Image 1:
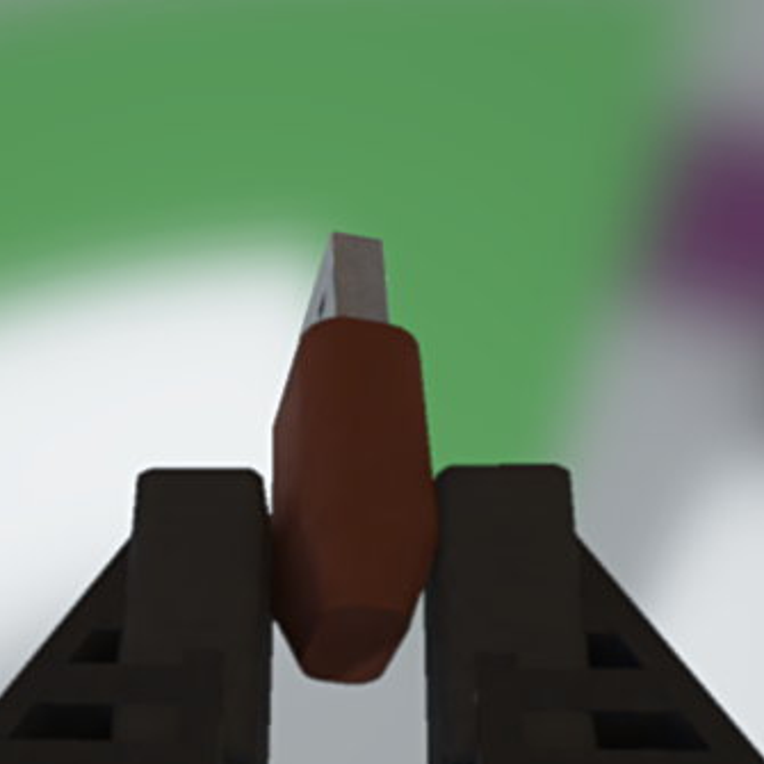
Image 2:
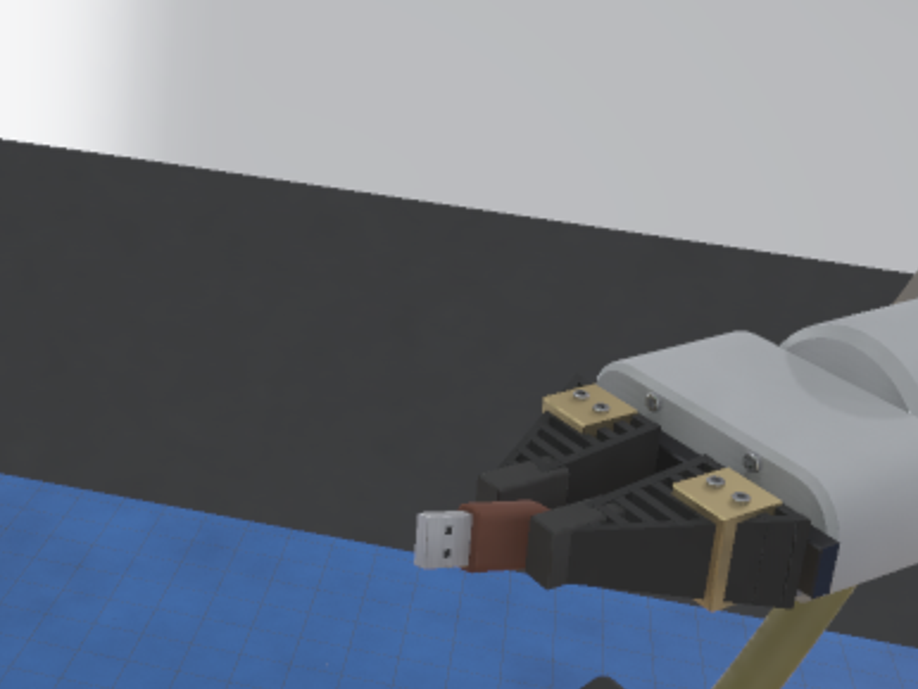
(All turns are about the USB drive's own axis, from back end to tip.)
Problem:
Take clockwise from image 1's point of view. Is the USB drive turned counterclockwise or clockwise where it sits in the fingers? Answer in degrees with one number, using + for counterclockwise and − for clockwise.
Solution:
-16
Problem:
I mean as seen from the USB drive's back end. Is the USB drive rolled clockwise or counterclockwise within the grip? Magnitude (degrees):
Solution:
Clockwise, 16 degrees
